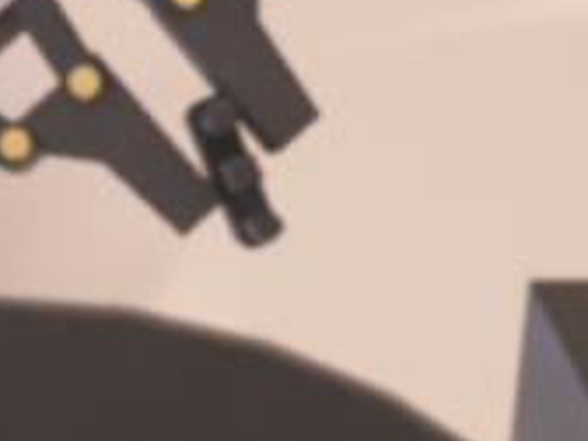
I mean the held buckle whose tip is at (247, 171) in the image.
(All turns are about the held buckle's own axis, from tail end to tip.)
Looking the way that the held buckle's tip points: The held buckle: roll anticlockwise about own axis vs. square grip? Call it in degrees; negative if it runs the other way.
18
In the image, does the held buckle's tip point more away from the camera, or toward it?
Toward
